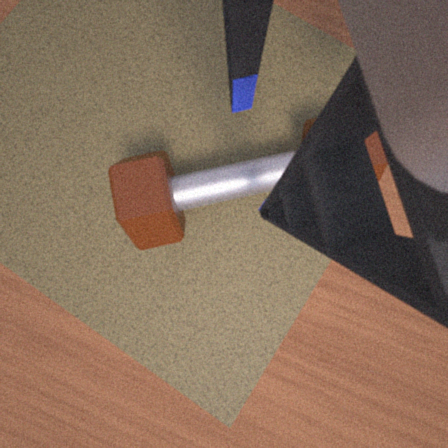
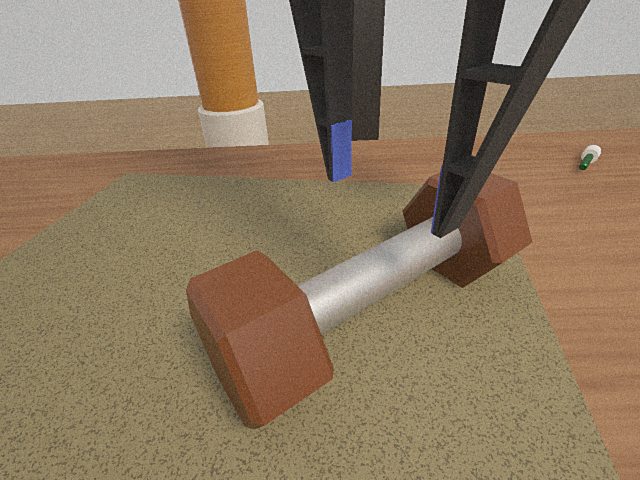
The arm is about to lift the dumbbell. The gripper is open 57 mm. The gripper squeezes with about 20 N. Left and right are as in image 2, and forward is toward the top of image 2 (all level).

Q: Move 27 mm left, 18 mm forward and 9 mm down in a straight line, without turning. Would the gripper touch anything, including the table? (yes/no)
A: no
